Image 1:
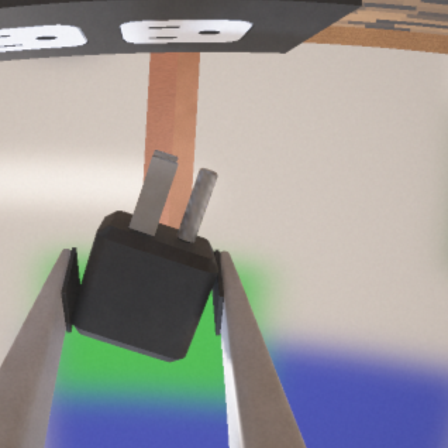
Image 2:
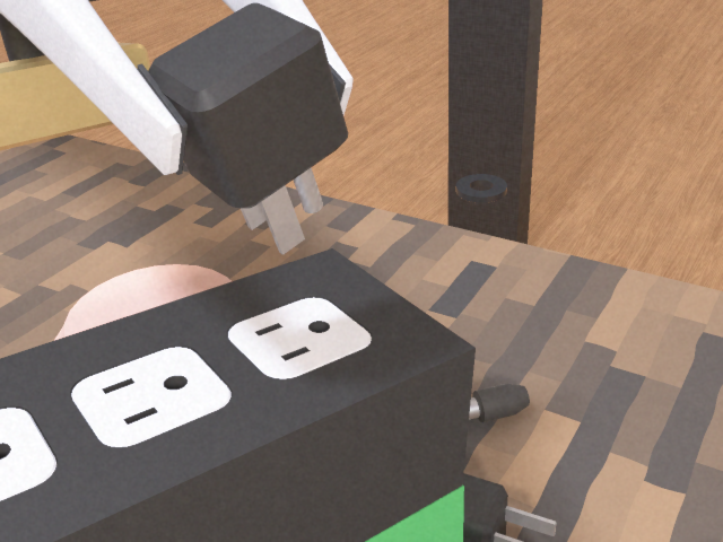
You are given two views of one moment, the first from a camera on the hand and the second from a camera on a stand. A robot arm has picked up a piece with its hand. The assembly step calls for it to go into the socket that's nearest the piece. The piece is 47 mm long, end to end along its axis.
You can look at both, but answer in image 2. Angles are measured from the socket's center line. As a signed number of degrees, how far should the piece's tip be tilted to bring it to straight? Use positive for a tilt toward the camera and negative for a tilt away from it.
+15°

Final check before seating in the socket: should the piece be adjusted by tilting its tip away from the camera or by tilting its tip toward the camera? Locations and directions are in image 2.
It should be adjusted by tilting its tip 15° toward the camera.

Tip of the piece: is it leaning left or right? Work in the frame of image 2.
Right.
